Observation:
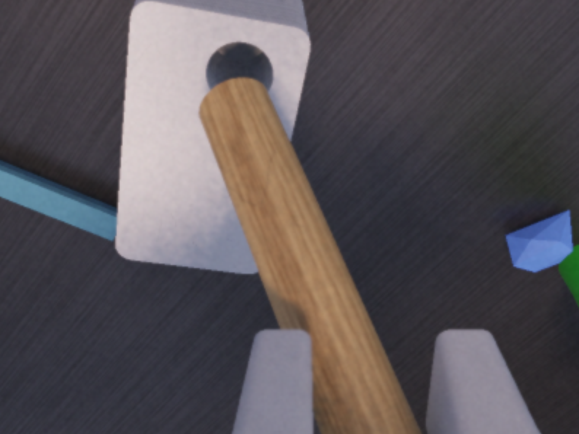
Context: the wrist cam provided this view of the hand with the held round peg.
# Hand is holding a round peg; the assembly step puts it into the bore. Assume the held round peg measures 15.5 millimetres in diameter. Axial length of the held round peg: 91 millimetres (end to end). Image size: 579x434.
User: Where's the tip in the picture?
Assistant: (234, 105)
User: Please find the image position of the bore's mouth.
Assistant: (239, 75)
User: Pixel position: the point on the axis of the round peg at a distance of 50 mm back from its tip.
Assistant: (315, 301)
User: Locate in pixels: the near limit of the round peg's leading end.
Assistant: (238, 78)
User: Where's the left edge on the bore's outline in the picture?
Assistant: (205, 73)
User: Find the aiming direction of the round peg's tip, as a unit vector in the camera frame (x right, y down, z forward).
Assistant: [-0.34, -0.83, 0.45]
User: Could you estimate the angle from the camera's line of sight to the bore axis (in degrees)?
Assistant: 22 deg
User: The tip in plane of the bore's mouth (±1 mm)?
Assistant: no
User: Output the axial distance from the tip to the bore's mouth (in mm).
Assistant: 20.9 mm
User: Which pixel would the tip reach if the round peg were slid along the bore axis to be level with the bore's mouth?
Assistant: (234, 67)
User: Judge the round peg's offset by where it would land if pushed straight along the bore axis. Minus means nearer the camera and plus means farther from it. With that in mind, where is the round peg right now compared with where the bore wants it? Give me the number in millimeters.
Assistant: -1.8 mm
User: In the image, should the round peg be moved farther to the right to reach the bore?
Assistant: Yes
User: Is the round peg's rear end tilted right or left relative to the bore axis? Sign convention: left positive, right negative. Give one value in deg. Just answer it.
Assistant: -18
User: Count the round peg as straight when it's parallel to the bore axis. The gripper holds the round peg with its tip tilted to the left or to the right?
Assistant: The tip is tilted to the left.
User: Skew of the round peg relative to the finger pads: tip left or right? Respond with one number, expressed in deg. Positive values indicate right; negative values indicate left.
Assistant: -20
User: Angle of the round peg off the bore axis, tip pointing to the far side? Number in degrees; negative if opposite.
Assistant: -21
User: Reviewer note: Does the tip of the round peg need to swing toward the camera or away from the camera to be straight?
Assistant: The tip needs to swing 21° away from the camera.
